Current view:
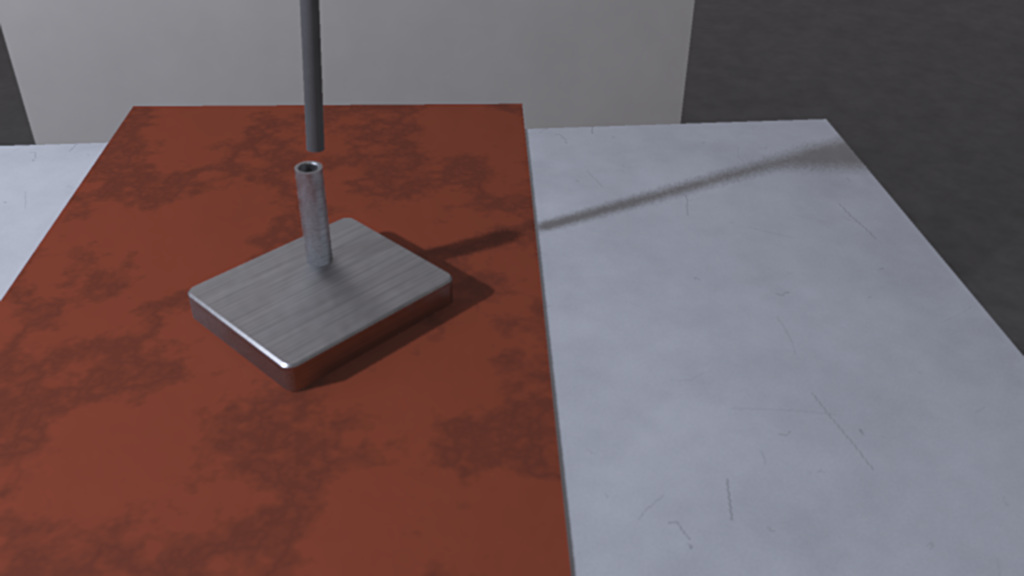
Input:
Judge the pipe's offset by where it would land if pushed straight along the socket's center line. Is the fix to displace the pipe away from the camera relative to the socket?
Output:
No

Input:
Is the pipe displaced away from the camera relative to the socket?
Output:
Yes

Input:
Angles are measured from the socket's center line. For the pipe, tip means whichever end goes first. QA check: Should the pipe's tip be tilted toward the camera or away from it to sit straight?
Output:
The tip should be tilted 2° away from the camera.

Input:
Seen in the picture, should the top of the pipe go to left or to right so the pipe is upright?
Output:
left

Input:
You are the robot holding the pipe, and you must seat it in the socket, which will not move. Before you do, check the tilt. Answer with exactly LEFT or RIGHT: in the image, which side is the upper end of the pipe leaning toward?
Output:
RIGHT

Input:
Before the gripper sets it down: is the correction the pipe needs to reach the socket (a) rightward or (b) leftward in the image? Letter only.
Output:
b
